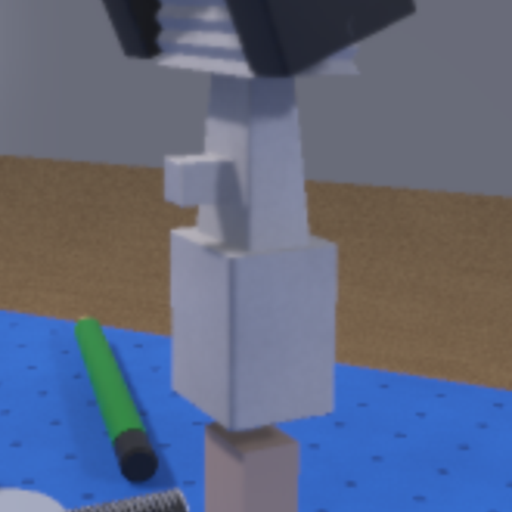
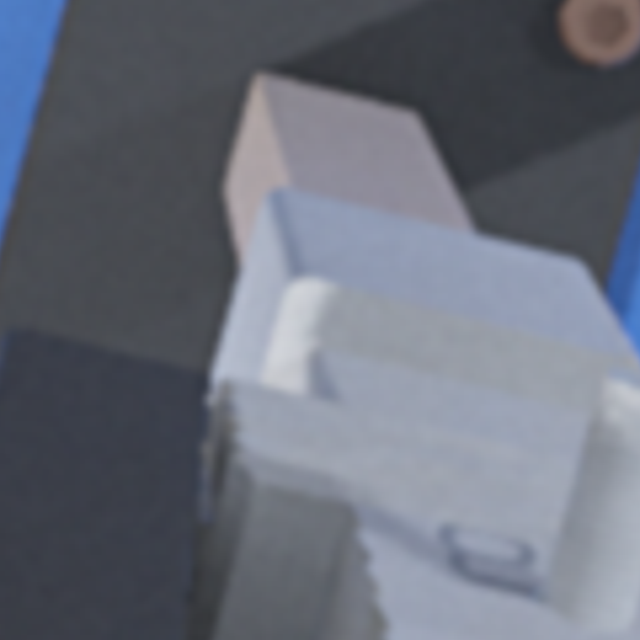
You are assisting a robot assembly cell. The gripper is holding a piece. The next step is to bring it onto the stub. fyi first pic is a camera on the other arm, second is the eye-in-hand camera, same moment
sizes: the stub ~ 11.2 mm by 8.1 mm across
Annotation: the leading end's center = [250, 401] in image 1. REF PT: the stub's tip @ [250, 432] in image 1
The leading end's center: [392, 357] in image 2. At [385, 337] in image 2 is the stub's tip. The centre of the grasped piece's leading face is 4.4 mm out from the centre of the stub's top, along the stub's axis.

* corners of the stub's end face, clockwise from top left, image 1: [204, 424], [257, 414], [299, 441], [243, 453]
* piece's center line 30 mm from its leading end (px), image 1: [251, 171]
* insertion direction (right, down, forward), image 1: [0.00, 0.96, 0.27]
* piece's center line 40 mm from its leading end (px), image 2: [473, 588]
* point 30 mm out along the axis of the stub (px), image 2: [439, 492]
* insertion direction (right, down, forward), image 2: [-0.11, -0.08, 0.99]
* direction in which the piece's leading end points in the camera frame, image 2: [-0.11, -0.08, 0.99]
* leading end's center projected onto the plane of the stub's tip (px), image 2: [385, 337]
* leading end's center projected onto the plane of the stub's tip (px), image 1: [250, 432]
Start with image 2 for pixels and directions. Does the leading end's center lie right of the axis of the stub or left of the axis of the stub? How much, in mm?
0.0 mm
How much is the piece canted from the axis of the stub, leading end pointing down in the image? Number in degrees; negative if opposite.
0
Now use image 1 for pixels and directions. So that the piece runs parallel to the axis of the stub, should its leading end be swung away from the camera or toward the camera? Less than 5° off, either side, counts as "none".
none
